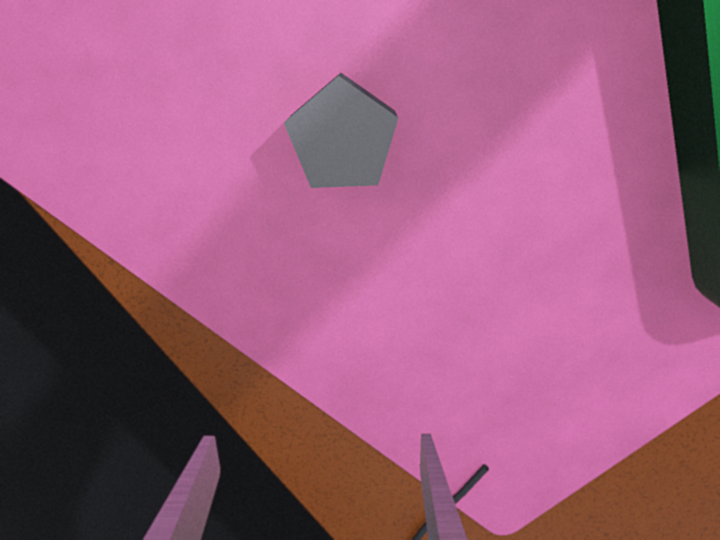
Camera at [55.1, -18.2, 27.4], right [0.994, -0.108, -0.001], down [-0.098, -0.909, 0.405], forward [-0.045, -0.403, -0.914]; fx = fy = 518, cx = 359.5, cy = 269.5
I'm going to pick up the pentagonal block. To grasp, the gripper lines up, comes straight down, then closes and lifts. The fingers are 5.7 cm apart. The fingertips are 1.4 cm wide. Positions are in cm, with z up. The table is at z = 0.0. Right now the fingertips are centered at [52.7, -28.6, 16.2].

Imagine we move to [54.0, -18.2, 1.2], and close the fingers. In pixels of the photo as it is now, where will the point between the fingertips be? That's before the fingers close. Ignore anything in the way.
[338, 43]

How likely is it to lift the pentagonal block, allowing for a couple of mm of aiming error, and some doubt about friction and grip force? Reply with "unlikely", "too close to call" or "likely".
unlikely
